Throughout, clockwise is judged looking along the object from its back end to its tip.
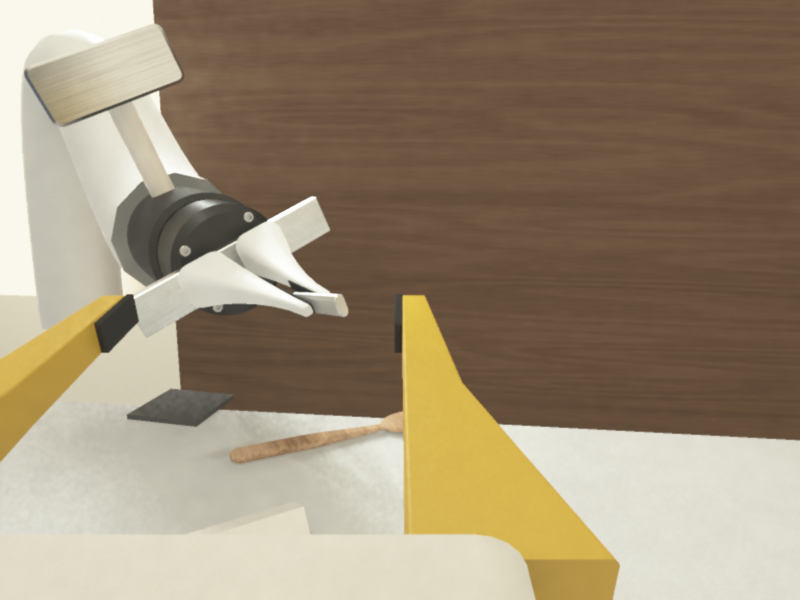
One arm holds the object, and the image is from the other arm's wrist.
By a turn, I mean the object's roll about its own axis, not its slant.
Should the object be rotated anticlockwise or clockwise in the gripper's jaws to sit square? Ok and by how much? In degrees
9° clockwise
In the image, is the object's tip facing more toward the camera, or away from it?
Toward
